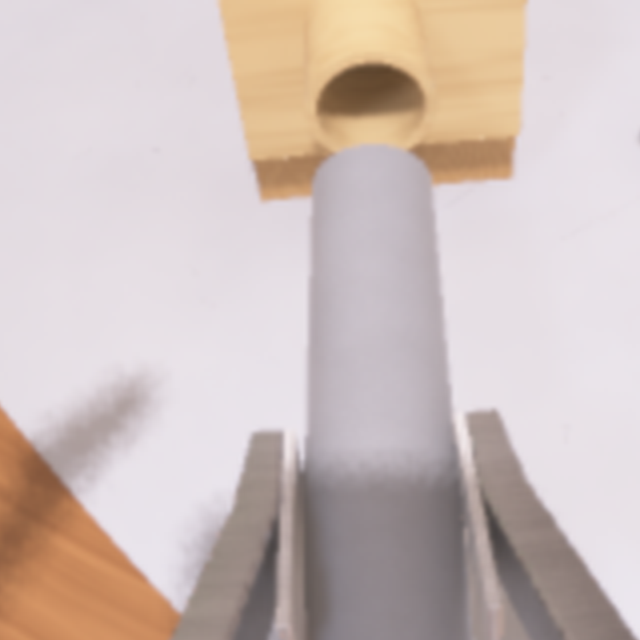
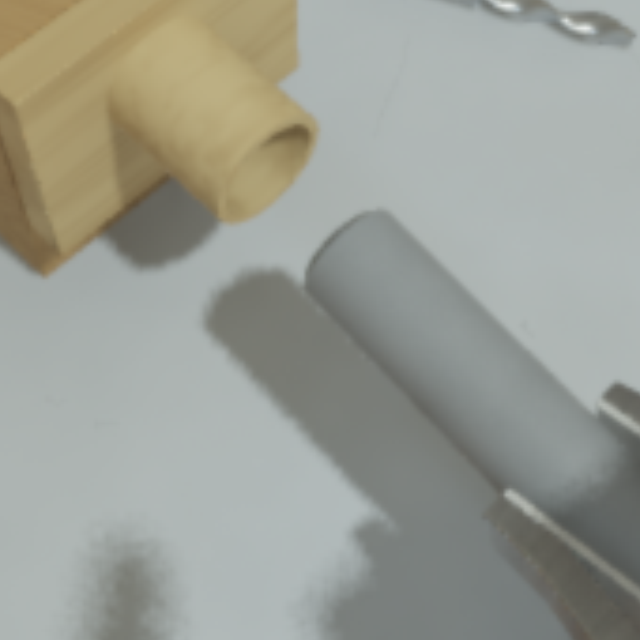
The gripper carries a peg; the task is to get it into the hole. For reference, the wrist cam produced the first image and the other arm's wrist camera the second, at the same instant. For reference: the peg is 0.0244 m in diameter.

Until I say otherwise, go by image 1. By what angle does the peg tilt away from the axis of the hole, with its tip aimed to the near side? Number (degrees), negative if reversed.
3
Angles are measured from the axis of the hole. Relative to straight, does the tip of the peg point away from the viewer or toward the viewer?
toward
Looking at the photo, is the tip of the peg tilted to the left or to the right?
To the right.
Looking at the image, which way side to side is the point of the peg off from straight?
Right
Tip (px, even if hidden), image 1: (372, 182)
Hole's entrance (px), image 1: (371, 108)
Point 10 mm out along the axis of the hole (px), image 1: (374, 135)
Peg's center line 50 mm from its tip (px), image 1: (378, 389)
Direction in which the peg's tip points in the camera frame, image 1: [-0.05, -0.77, 0.64]
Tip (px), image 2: (341, 246)
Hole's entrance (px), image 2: (269, 170)
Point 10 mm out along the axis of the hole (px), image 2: (301, 199)
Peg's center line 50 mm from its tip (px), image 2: (509, 417)
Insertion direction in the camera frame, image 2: [-0.70, -0.62, 0.36]
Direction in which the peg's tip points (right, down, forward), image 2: [-0.67, -0.67, 0.33]
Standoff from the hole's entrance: 23.5 mm
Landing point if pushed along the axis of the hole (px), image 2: (264, 177)
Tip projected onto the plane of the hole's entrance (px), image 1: (365, 113)
